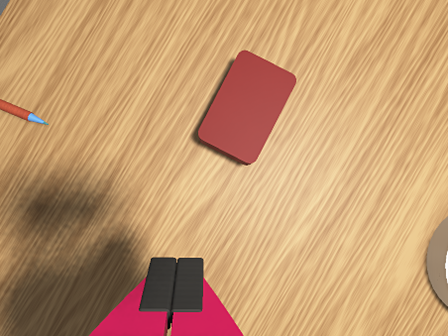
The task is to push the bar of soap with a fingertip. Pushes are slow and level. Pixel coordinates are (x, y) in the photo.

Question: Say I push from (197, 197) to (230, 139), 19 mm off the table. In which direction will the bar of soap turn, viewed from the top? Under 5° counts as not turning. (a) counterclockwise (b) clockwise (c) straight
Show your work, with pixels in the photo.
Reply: In the photo, it goes mostly up.
The center of mass is at (245, 109).
The push's line passes through the center of mass.
Pushing up, through the center of mass, slides it with almost no turn.
Answer: c
